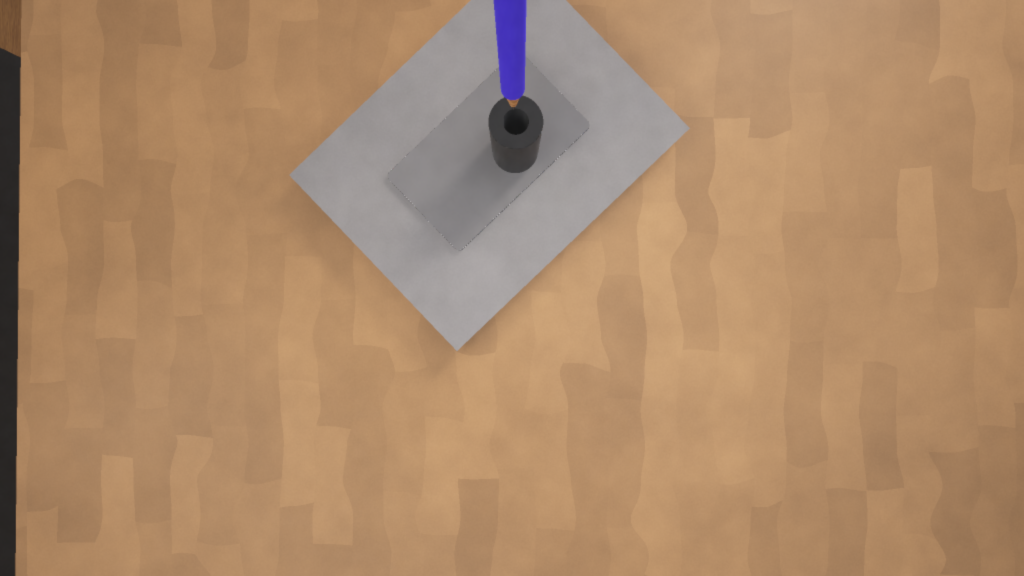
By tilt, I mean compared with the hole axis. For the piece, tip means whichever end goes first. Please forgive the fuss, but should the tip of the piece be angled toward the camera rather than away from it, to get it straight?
No
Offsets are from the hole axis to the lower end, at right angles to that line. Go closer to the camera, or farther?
Farther.
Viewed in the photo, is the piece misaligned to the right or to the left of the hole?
Left
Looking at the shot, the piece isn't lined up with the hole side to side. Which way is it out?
Left
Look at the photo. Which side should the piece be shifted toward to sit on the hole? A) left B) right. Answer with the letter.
B
